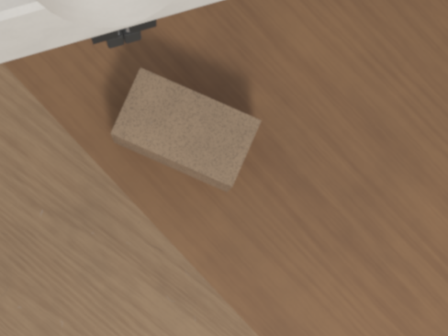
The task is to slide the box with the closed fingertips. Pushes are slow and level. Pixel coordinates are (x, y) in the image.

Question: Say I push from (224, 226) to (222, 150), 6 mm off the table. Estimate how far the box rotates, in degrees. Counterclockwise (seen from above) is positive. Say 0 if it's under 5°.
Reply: 29

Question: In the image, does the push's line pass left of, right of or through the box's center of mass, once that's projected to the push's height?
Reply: Right of it

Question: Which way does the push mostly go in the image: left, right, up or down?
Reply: up
